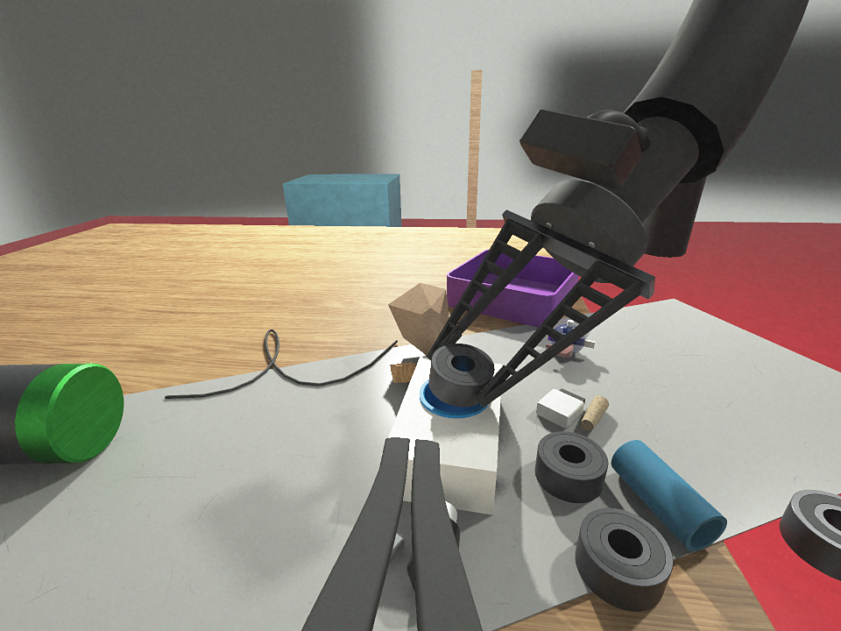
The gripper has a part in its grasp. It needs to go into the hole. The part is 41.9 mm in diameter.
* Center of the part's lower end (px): [459, 384]
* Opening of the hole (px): [454, 392]
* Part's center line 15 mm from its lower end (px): [462, 367]
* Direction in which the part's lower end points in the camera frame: [-0.09, 0.82, 0.57]
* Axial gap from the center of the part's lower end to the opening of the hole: 9.4 mm
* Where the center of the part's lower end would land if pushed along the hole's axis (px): [458, 395]
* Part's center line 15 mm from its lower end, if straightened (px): [459, 365]
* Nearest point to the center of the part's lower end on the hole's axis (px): [454, 381]
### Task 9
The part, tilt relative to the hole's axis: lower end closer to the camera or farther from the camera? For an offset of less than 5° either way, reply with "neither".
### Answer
Farther
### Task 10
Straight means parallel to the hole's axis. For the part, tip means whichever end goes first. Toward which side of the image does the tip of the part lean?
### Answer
Left
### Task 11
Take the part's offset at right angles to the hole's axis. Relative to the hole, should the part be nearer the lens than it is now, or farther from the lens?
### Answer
Farther
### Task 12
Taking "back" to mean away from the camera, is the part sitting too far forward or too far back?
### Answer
too far forward
